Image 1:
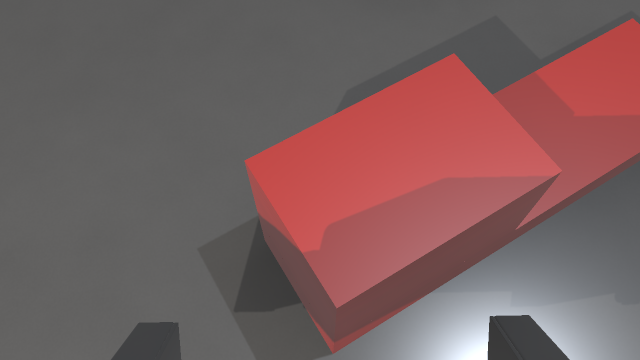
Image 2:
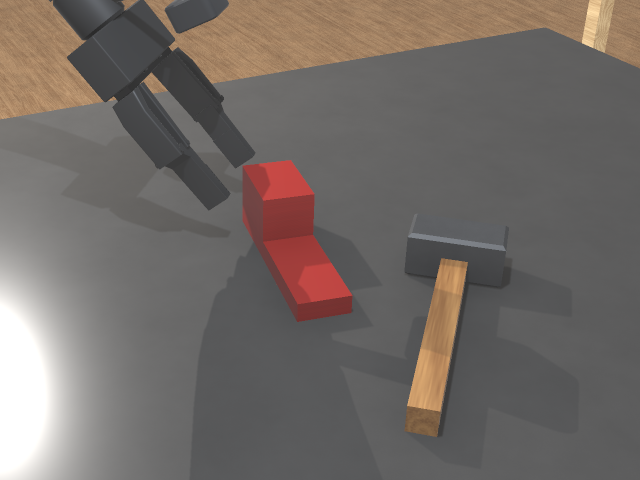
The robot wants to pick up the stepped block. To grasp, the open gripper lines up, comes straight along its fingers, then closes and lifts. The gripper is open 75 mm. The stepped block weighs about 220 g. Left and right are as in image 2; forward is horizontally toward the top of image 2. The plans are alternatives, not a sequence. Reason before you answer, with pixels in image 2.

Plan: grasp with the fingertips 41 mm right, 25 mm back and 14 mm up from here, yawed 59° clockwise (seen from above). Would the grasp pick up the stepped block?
Open fingertips: [236, 186] and [318, 176]
Their height above the table: 54 mm
Way in: clear.
The fingers overlap it by 13 mm from their tips.
Width at the pads: 44 mm
Once gripped, the pads press on it head-on.
Weight: about 220 g
Center of mass: [285, 227]
The pads can hold that.
Answer: Yes.

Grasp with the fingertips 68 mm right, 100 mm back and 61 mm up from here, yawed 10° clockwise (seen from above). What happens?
Open fingertips: [291, 191] and [327, 152]
Their height above the table: 102 mm
Way in: clear.
Between the pads: nothing. They close 60 mm to the side of it.
Answer: The fingers miss it, and close on air.

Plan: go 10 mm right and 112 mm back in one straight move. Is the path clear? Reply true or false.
Path of the gripper's tip: [233, 180] to [234, 244]
Height above the table: 40 mm to 40 mm
After 34 mm, a finger hits the stepped block at [254, 173].
Answer: false

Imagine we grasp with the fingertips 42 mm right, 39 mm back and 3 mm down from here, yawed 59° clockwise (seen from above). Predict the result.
Open fingertips: [236, 211] and [319, 199]
Their height above the table: 37 mm
Way in: clear.
The fingers overlap it by 34 mm from their tips.
Width at the pads: 45 mm
Once gripped, the pads press on it head-on.
Weight: about 220 g
Center of mass: [285, 227]
The pads can hold that.
Answer: It's held firmly, and lifts cleanly.

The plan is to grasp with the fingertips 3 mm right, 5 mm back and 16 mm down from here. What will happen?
Open fingertips: [224, 218] and [247, 180]
Their height above the table: 24 mm
Way in: clear.
The fingers overlap it by 5 mm from their tips.
They only catch its edge, so the first finger pushes it aside.
Answer: A finger catches its edge, and pushes it aside.

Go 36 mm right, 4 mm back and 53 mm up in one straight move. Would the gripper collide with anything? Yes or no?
Path of the gripper's tip: [233, 180] to [273, 129]
Height above the table: 40 mm to 93 mm
Nothing is in the way.
Answer: No

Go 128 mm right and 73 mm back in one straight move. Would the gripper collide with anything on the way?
Path of the gripper's tip: [233, 180] to [379, 224]
Height above the table: 40 mm to 40 mm
After 30 mm, a finger hits the stepped block at [259, 202].
Answer: Yes.

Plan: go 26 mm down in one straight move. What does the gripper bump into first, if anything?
Path of the gripper's tip: [233, 180] to [233, 206]
Height above the table: 40 mm to 14 mm
Nothing is in the way.
Answer: Nothing
